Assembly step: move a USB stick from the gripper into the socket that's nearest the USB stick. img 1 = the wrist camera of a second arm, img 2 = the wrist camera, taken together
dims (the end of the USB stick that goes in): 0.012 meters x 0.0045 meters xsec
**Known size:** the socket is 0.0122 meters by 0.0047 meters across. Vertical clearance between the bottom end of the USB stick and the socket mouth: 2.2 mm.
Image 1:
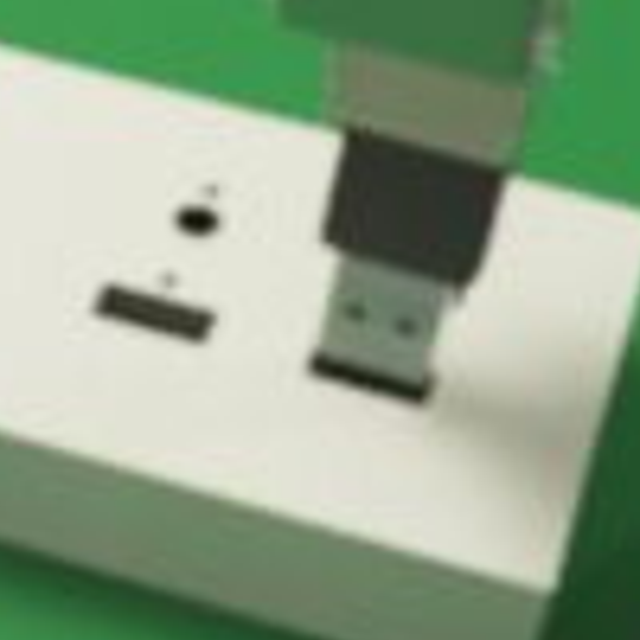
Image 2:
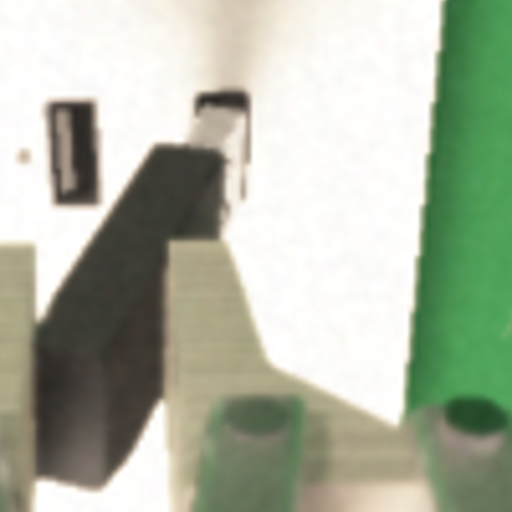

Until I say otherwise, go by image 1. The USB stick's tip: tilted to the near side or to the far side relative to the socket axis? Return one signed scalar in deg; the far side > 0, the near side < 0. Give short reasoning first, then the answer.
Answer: If it were straight, the USB stick would be seen about 44° from end-on
It's seen about 64° from end-on
Its rear end leans 64 - 44 = 20° to the far side, so its tip points to the near side
Answer: -20
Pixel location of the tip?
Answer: [372, 359]
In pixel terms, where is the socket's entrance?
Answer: [369, 373]
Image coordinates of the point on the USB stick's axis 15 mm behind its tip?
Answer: [406, 230]
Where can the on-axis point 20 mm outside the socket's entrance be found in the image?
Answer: [397, 235]
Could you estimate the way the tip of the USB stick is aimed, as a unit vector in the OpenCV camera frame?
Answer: [-0.14, 0.85, 0.51]
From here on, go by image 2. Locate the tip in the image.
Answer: [222, 159]
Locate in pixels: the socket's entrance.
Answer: [221, 149]
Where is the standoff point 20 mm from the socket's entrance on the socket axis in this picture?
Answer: [234, 254]
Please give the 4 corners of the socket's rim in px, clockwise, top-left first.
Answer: [198, 97], [244, 95], [242, 198], [198, 200]
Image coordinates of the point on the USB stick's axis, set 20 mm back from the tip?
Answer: [162, 260]
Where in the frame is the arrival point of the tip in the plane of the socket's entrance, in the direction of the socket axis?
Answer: [221, 148]
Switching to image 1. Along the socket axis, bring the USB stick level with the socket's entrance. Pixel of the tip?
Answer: [370, 373]
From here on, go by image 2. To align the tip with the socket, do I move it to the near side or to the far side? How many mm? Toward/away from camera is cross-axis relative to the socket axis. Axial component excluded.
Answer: 0.0 mm
